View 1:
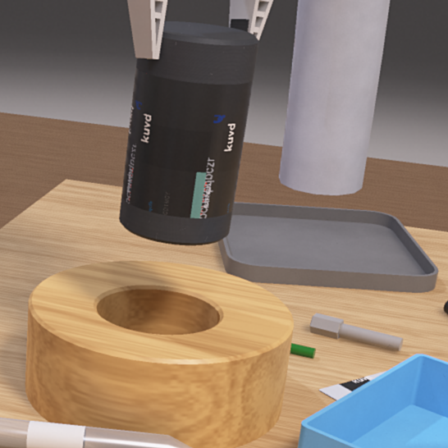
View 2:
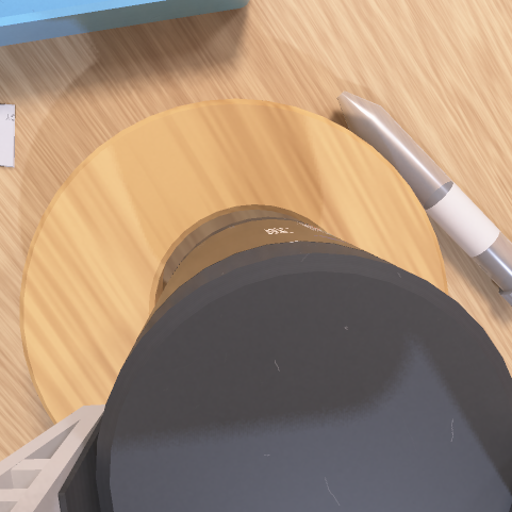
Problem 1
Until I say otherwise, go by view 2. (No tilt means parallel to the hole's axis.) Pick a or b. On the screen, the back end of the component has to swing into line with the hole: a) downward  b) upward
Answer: a
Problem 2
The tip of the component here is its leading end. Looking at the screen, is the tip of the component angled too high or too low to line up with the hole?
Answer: Too low
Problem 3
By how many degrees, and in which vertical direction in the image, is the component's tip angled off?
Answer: 1.6° down
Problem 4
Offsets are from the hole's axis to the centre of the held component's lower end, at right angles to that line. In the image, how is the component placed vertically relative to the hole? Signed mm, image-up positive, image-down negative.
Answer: +5.9 mm
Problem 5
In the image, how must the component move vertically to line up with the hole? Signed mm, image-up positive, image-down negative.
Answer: -5.9 mm
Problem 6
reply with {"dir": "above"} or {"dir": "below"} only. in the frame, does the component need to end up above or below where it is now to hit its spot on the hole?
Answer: {"dir": "below"}
